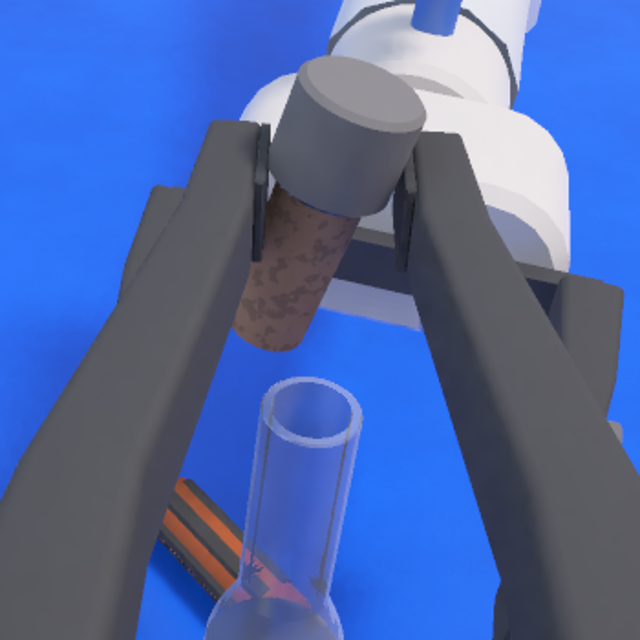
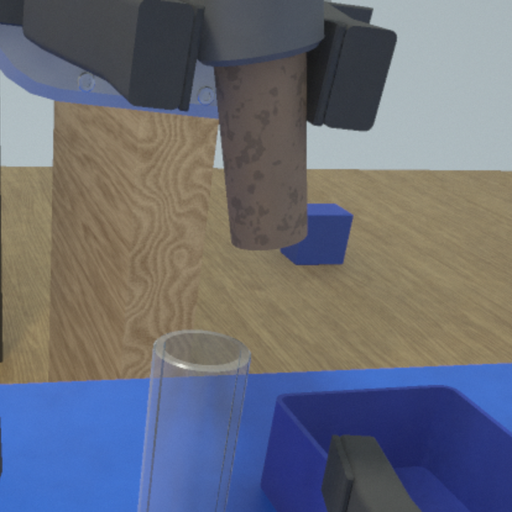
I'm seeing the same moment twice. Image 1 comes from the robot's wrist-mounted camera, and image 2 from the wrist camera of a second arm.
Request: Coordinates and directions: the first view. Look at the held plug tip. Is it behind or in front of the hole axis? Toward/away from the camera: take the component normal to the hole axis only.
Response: in front
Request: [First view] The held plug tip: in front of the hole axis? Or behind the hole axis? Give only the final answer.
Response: in front
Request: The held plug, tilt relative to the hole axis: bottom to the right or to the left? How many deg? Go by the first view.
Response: 12° left
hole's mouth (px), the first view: (311, 409)
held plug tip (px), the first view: (265, 324)
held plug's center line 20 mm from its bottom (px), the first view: (304, 231)
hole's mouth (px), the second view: (202, 348)
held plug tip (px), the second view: (268, 237)
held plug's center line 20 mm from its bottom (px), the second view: (262, 119)
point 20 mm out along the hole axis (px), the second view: (216, 243)
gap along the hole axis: 20.4 mm
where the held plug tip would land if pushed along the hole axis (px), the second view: (251, 342)
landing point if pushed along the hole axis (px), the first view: (254, 414)
